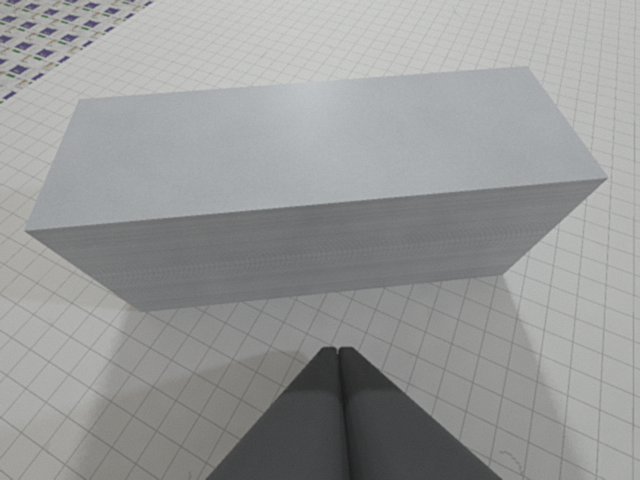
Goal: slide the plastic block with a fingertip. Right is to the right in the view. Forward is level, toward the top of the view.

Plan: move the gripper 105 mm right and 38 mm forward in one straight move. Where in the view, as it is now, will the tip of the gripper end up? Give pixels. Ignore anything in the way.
(638, 238)

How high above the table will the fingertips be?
11 mm

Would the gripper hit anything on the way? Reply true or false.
false
